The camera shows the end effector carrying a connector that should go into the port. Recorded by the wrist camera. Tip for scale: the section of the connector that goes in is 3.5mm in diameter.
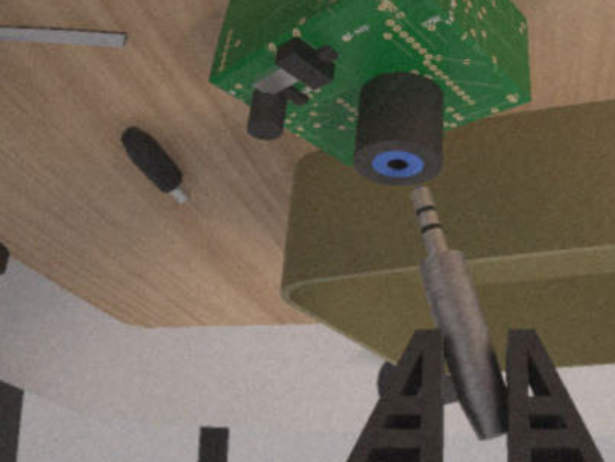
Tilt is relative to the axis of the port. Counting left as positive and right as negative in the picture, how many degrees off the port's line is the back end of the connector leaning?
-17°
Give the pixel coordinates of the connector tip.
(419, 189)
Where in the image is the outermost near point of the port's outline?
(397, 158)
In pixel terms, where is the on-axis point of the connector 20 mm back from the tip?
(451, 293)
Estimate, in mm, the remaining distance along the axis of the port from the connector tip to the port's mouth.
6 mm
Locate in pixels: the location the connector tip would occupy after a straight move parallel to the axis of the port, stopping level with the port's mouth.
(420, 161)
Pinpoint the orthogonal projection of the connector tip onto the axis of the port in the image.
(396, 192)
